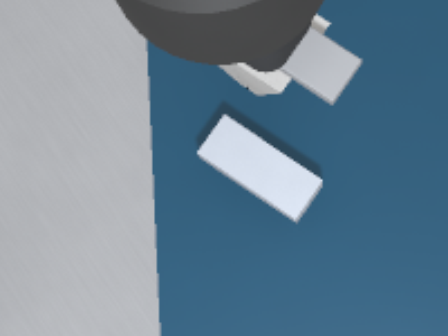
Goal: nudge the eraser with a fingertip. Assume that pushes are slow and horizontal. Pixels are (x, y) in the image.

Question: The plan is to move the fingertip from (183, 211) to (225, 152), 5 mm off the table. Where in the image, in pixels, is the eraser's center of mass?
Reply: (260, 169)

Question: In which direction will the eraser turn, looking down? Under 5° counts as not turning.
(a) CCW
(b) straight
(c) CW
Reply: c
